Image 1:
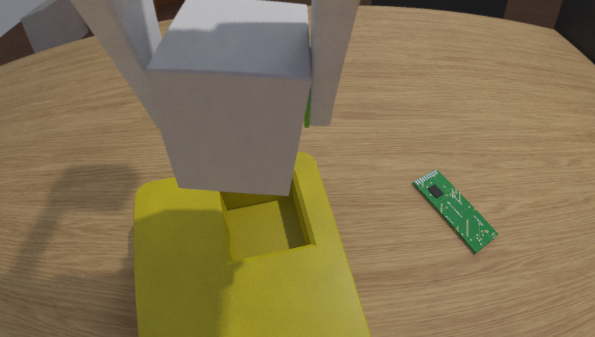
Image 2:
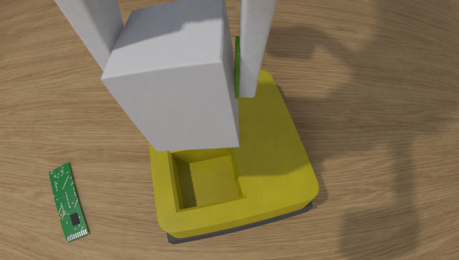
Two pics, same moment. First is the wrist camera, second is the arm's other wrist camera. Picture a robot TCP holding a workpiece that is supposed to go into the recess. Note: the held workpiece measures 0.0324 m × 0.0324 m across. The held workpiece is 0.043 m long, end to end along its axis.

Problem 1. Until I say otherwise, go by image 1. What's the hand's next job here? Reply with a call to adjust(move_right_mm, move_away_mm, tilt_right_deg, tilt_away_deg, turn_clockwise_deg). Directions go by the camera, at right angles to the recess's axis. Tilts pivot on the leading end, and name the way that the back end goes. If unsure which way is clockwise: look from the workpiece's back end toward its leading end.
adjust(2.9, 2.6, -7, 1, -13)

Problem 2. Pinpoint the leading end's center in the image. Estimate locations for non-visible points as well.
(238, 149)

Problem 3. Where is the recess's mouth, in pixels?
(262, 214)

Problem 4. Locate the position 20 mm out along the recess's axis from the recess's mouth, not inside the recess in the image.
(257, 193)

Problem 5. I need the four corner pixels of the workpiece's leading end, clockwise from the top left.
(199, 111), (288, 117), (286, 195), (180, 187)

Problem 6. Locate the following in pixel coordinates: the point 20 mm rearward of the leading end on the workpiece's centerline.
(237, 103)

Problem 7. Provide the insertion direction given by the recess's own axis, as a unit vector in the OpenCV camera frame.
[0.00, 0.56, 0.83]

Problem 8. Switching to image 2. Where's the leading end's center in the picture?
(199, 114)

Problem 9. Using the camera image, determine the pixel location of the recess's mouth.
(204, 172)

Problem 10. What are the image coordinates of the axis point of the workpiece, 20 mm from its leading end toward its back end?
(186, 82)

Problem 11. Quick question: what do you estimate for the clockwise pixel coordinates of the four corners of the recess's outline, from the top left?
(170, 151), (228, 139), (243, 195), (179, 208)

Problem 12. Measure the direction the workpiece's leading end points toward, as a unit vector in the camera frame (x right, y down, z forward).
[0.12, 0.51, 0.85]

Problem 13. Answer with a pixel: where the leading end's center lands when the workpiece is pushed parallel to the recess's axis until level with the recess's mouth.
(208, 167)

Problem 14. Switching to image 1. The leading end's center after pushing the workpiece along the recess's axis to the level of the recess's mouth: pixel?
(257, 221)
